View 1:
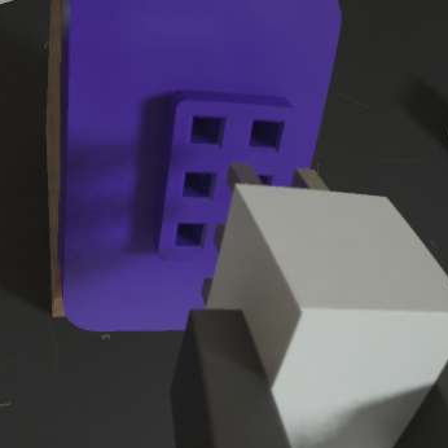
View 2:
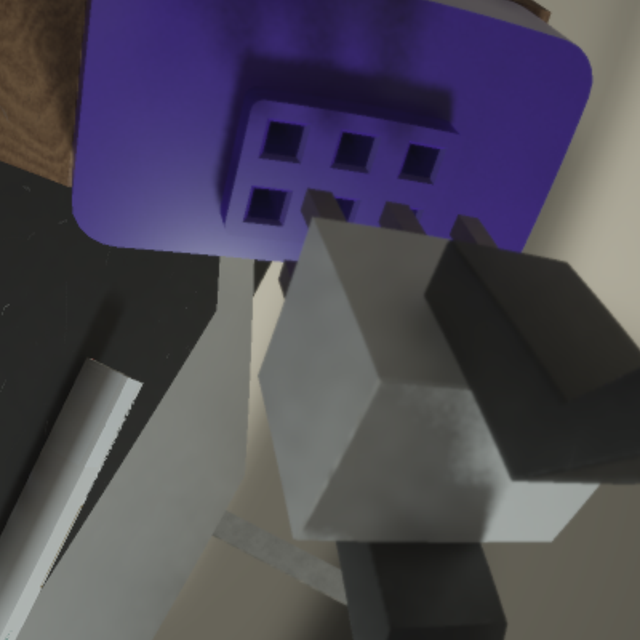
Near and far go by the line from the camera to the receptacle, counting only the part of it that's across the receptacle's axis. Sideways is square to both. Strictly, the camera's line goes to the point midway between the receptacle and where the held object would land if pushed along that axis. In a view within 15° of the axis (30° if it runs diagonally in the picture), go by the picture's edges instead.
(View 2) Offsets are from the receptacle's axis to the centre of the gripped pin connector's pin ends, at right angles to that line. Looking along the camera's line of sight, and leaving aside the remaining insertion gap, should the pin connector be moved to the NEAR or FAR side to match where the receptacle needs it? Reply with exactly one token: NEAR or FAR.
NEAR
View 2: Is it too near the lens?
No
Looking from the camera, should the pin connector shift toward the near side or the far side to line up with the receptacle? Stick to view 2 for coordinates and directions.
Near side
